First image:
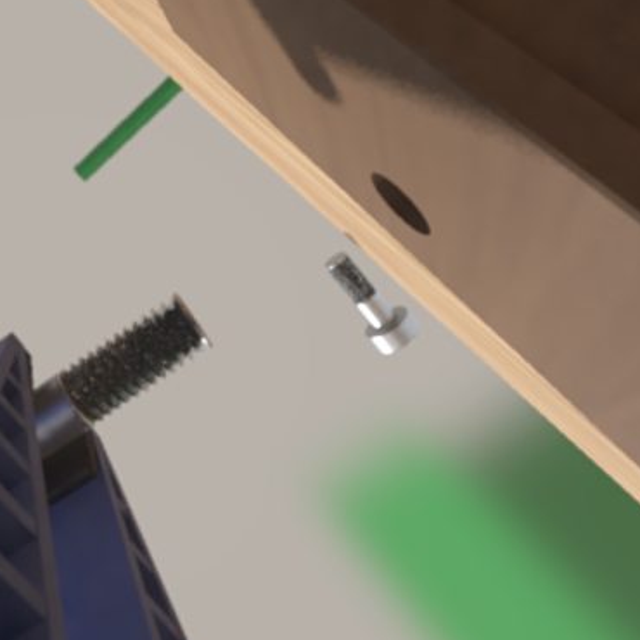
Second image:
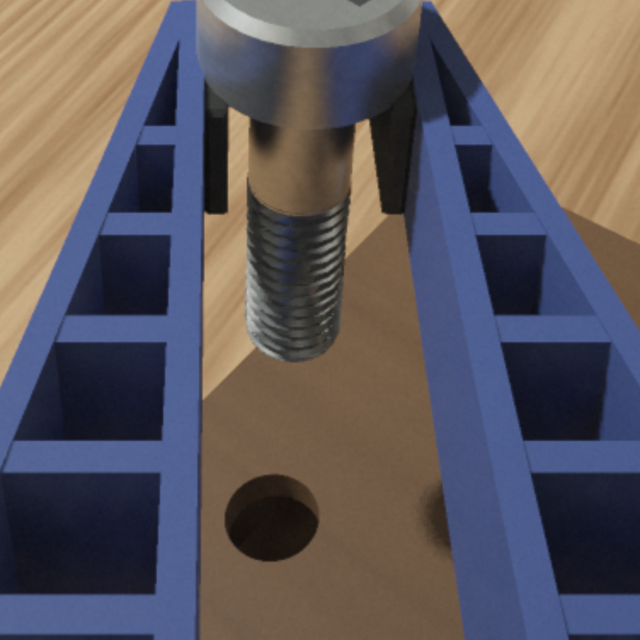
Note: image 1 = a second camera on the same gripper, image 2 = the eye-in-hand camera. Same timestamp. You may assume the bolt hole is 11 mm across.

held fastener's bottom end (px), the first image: [195, 318]
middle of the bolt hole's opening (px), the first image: [399, 204]
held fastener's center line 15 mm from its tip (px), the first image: [109, 376]
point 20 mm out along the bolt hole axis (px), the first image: [277, 304]
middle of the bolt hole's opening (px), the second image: [271, 516]
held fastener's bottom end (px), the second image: [292, 326]
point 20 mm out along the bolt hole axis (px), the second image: [253, 410]
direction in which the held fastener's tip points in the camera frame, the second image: [0.00, 0.81, 0.59]
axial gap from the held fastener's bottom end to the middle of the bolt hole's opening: 29.8 mm
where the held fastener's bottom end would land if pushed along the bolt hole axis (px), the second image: [314, 492]
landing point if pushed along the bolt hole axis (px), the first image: [369, 172]
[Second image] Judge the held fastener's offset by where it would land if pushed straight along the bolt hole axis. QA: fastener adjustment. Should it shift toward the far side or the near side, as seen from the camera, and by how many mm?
Near side, 2.3 mm
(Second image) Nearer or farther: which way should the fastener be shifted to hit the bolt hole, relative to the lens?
Nearer
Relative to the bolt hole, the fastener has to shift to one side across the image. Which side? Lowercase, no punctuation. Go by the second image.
left
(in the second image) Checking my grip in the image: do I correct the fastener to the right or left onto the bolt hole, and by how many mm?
Left, 5.3 mm
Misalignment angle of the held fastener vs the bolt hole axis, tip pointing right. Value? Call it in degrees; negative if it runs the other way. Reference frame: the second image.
-7
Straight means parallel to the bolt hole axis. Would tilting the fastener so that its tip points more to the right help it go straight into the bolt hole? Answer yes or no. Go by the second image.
yes
